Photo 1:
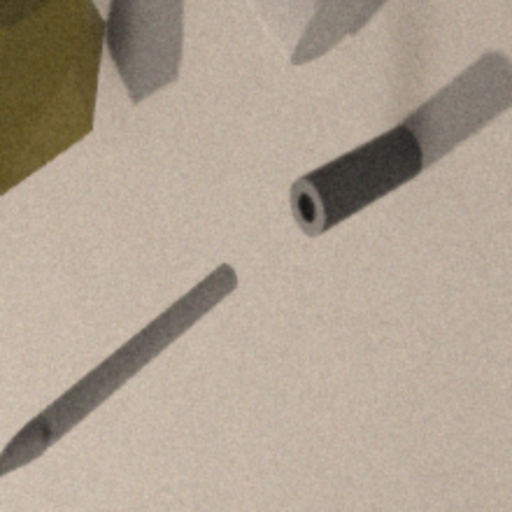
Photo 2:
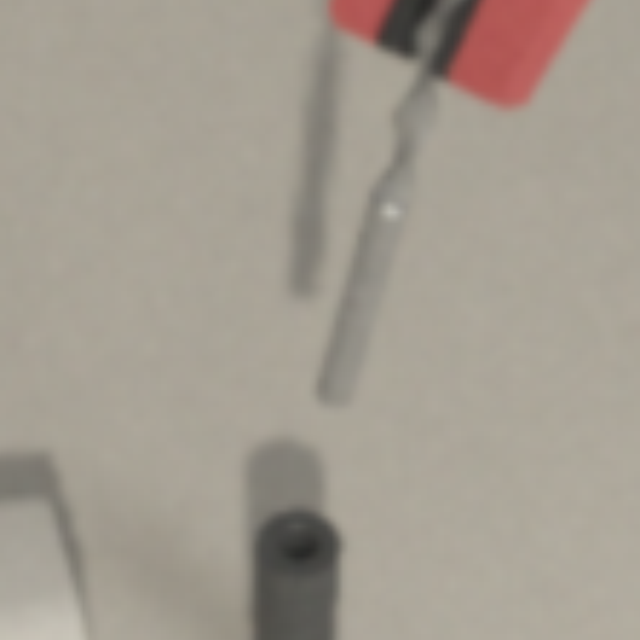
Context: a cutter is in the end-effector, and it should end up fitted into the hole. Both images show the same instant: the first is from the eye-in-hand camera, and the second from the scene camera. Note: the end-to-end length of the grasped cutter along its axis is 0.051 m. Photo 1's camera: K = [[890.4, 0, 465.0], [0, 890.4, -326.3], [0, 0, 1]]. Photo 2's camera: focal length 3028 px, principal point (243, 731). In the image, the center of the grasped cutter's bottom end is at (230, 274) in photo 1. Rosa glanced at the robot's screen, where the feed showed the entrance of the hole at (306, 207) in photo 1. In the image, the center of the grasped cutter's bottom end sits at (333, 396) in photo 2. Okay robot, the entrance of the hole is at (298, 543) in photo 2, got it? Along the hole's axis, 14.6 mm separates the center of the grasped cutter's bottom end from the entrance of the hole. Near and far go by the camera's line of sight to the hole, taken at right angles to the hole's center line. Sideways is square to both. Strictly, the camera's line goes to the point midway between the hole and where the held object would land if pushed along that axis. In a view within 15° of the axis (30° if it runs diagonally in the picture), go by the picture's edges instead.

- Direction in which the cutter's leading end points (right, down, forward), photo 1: [0.59, -0.13, 0.80]
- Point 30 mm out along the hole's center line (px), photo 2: (309, 292)
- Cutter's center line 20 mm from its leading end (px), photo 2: (382, 224)
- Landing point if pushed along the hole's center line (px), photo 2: (327, 512)
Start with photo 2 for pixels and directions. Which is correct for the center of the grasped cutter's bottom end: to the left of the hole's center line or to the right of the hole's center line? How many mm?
2 mm right
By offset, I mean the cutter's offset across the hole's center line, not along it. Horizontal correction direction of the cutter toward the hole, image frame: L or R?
L
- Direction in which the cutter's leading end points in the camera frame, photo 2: [-0.17, 0.56, 0.81]
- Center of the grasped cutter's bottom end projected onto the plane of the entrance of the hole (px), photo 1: (326, 217)
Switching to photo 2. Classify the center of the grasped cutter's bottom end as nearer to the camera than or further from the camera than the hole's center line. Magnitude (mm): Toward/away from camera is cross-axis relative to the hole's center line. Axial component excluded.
3 mm further
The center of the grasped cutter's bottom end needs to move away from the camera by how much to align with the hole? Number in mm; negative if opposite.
-3
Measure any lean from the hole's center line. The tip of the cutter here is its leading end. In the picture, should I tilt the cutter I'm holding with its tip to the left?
No
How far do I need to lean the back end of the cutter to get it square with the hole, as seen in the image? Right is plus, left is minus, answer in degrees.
-9°
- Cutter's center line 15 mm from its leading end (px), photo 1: (116, 370)
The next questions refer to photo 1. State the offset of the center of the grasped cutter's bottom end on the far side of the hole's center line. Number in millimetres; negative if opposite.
-3
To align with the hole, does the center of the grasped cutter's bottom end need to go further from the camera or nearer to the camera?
Further
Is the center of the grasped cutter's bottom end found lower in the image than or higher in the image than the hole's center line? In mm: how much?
2 mm lower
